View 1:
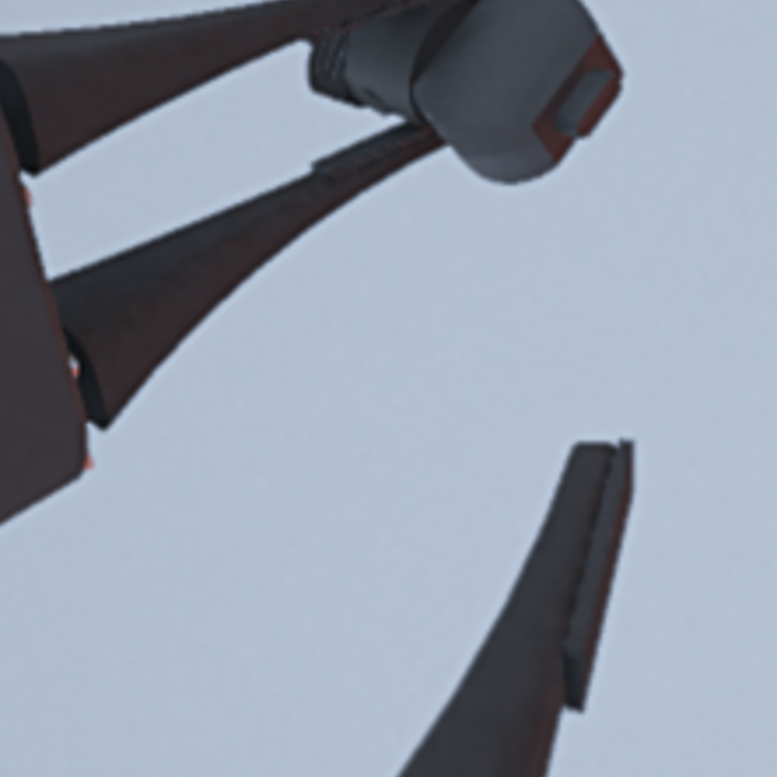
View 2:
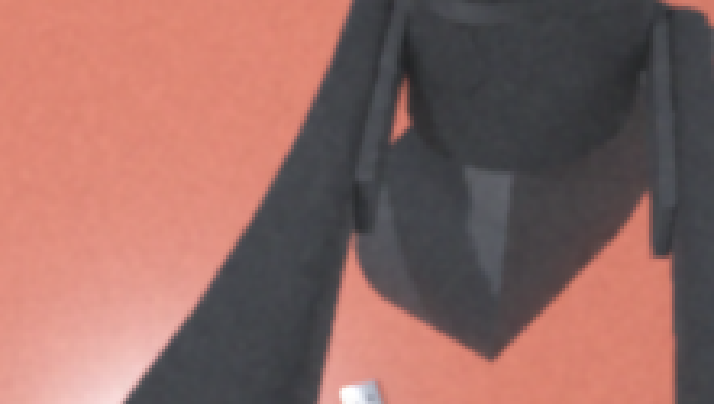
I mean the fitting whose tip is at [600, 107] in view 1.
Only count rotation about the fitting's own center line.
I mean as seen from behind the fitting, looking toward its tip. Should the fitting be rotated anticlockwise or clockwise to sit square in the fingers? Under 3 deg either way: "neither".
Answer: anticlockwise
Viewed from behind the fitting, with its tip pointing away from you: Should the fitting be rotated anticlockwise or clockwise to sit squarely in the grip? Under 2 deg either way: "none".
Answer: anticlockwise
